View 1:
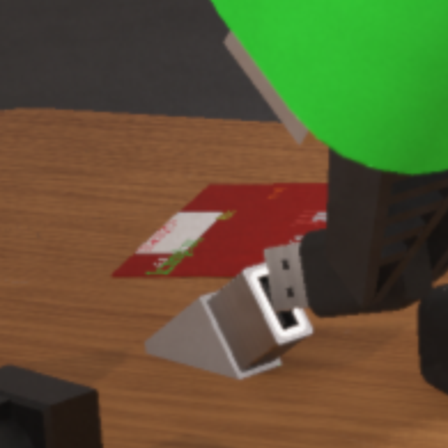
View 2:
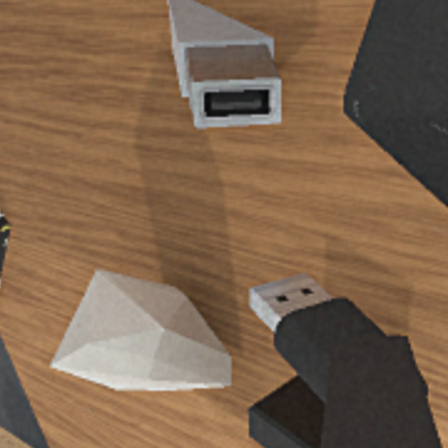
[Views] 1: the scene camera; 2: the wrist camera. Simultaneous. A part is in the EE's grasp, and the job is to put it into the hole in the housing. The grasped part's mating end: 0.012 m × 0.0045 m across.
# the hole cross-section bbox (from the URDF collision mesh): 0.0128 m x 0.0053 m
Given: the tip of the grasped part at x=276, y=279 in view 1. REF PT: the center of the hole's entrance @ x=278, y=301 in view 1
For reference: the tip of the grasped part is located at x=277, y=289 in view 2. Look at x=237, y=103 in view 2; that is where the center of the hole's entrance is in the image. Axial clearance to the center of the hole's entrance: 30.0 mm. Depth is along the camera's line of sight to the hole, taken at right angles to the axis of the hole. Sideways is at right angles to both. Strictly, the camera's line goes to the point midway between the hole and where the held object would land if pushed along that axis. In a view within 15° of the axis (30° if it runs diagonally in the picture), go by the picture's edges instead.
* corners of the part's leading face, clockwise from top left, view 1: x=262, y=249, x=280, y=246, x=290, y=308, x=272, y=312
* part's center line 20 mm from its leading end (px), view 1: x=348, y=270
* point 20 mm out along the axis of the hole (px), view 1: x=329, y=260
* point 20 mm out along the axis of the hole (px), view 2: x=253, y=156
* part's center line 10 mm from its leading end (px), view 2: x=306, y=317
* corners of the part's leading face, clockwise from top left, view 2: x=250, y=287, x=305, y=271, x=304, y=291, x=249, y=307
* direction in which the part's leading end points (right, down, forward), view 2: [-0.57, -0.56, 0.60]
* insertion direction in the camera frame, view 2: [-0.24, -0.68, 0.70]
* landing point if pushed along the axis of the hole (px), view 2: x=253, y=200
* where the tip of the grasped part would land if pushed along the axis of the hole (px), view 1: x=198, y=341
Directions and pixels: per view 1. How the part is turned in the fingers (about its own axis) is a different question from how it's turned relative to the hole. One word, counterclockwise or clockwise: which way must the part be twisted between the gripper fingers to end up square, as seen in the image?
counterclockwise
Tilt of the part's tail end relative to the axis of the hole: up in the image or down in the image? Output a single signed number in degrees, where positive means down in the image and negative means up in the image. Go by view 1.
21
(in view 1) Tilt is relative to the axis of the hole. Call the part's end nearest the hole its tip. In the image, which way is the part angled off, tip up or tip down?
Tip up
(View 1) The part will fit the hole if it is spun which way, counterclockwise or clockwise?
counterclockwise
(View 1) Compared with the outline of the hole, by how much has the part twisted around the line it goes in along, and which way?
Clockwise, 4°.
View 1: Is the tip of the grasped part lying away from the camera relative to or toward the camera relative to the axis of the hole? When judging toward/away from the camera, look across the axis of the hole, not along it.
toward
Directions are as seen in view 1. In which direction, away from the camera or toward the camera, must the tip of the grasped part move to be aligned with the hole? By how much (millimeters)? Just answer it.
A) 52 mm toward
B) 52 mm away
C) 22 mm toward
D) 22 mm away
D
